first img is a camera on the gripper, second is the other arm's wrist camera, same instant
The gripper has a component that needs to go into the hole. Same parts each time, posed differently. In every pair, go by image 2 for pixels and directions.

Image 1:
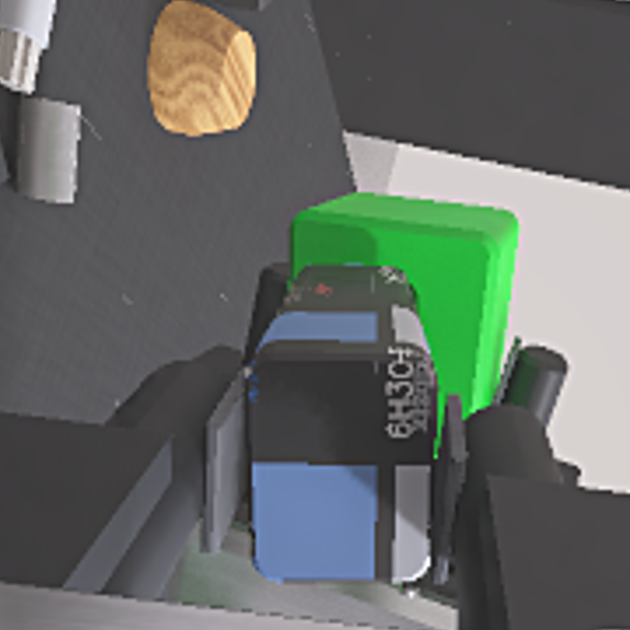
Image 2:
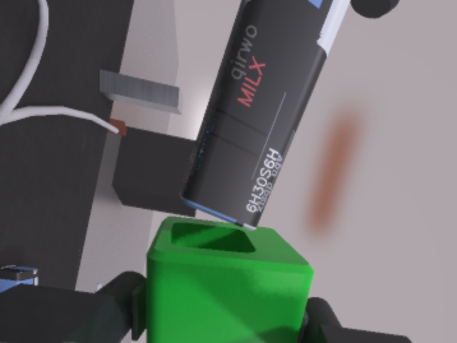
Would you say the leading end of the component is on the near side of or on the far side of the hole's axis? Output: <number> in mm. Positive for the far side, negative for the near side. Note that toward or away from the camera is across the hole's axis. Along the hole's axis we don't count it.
3.5
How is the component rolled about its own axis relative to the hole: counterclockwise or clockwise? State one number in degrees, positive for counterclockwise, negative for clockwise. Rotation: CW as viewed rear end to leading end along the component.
3.6
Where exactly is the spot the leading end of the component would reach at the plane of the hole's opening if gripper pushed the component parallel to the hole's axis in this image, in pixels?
[211, 233]

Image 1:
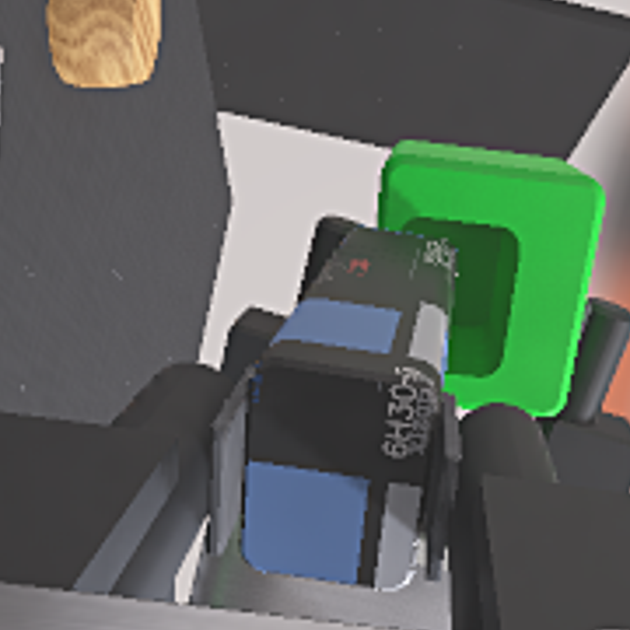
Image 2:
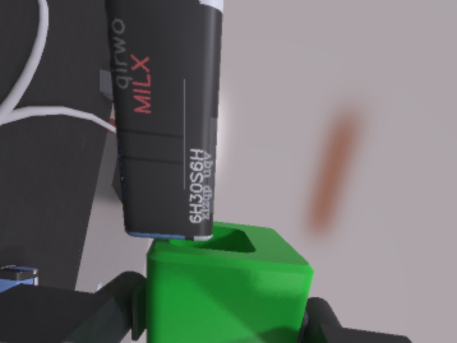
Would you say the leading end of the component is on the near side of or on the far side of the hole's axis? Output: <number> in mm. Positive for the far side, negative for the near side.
-1.7
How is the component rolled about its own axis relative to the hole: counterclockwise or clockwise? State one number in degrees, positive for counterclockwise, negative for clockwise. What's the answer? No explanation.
-1.4
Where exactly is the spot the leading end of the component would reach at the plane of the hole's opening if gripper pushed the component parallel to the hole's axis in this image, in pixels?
[172, 232]

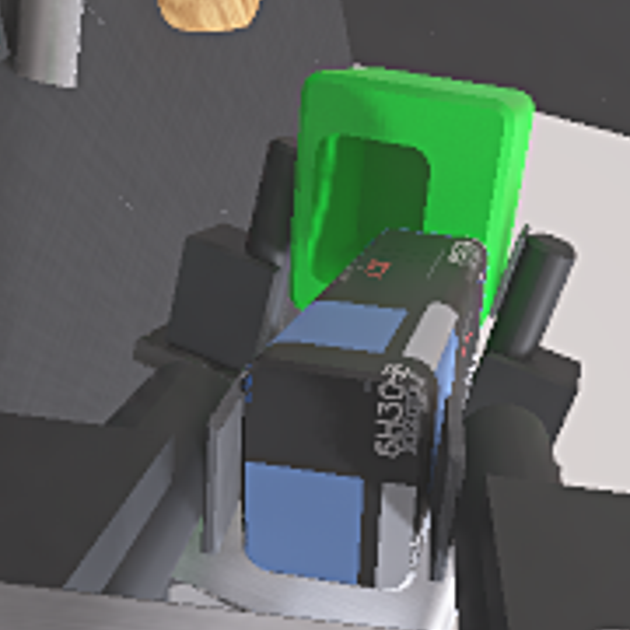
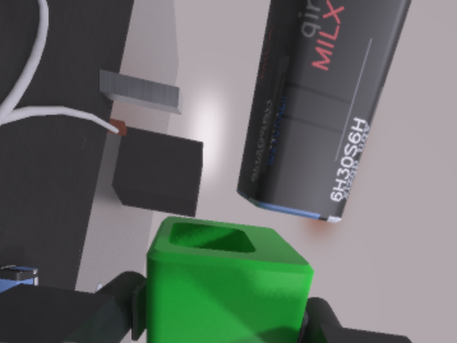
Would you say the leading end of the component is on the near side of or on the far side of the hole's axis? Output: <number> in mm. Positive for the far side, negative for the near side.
-8.1
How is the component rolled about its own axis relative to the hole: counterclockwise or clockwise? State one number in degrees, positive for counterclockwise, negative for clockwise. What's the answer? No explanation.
3.0
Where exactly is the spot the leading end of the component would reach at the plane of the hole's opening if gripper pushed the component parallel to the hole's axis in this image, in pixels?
[274, 252]

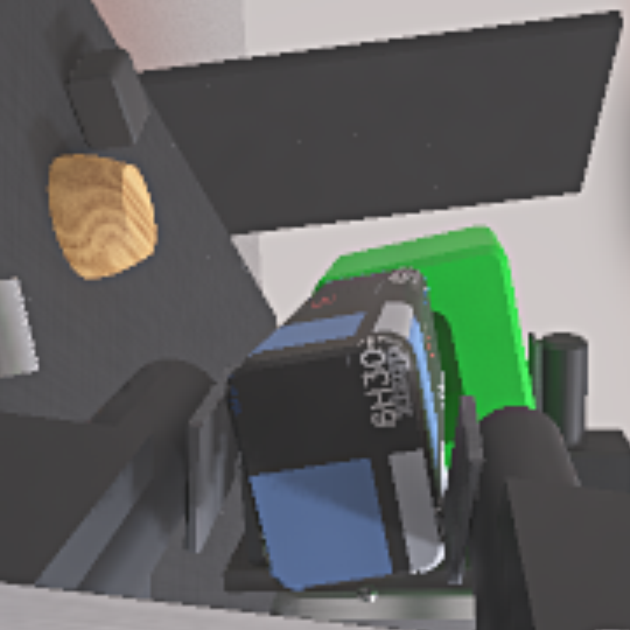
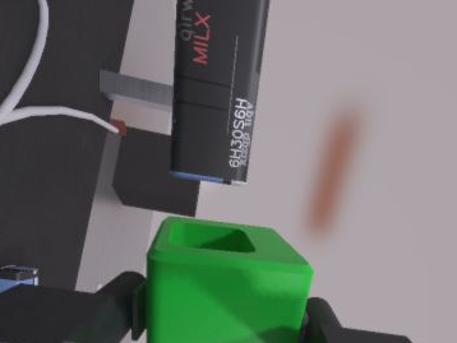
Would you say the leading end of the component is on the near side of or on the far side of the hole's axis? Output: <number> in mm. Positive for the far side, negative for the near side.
12.0
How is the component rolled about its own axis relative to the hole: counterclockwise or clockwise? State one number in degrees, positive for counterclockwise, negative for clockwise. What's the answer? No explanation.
-2.3
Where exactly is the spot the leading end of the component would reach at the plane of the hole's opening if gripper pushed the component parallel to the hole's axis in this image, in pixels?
[204, 226]

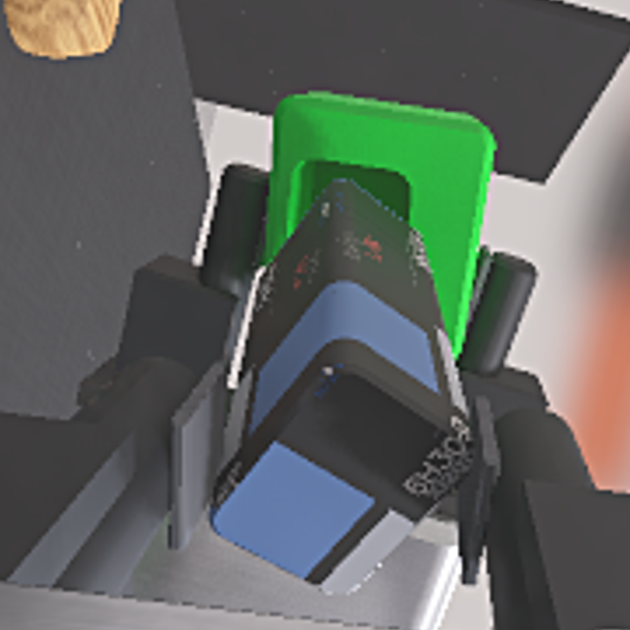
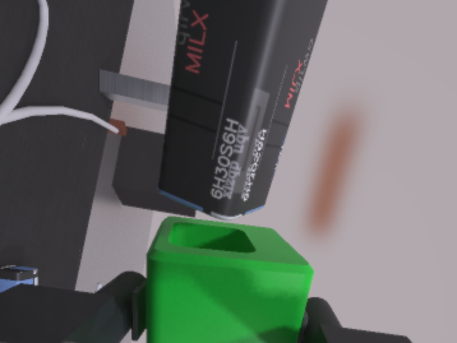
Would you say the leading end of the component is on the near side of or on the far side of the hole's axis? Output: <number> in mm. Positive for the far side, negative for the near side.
-2.1
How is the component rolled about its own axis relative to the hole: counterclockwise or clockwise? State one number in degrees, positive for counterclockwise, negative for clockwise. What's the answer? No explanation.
-30.7
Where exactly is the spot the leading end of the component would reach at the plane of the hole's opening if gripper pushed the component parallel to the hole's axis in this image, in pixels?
[212, 237]
